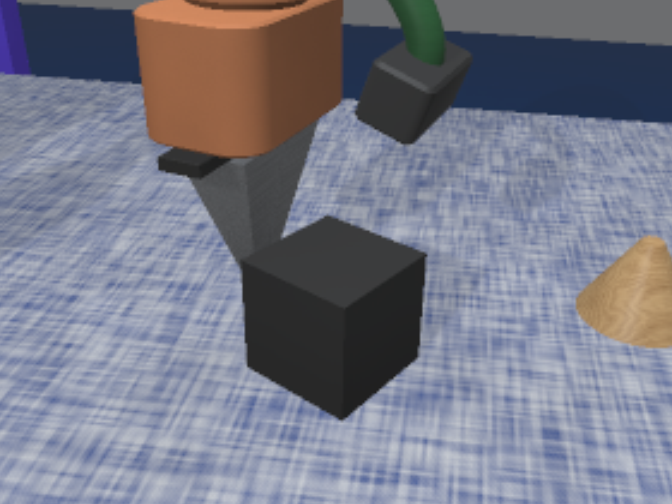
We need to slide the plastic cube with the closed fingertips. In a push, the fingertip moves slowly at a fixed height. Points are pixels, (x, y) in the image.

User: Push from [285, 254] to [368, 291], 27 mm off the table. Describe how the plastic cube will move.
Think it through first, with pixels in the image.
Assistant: In the image, it goes mostly right.
The center of mass is at [334, 311].
The push's line passes above the center of mass.
Pushing right, above the center of mass, turns it clockwise.
Answer: It slides, and turns clockwise by about 30° (seen from above).
